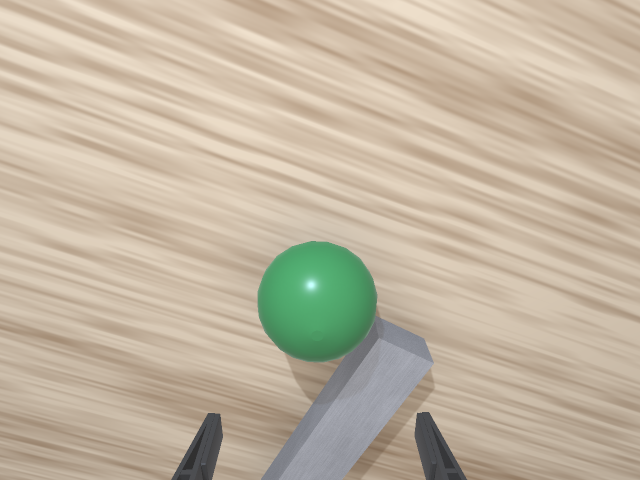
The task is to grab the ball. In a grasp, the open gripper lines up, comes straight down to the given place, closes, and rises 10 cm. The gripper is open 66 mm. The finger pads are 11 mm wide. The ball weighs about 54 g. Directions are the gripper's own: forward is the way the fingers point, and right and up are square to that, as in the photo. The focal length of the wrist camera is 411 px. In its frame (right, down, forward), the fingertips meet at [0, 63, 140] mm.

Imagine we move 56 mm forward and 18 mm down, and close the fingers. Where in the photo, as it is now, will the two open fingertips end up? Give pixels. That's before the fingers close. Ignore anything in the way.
[249, 361] and [385, 360]

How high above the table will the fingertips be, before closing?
34 mm

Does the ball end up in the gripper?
No

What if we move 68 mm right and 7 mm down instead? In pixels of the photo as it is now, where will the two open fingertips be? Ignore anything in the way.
[420, 438] and [609, 437]

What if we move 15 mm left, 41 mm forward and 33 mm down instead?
[214, 409] and [356, 408]
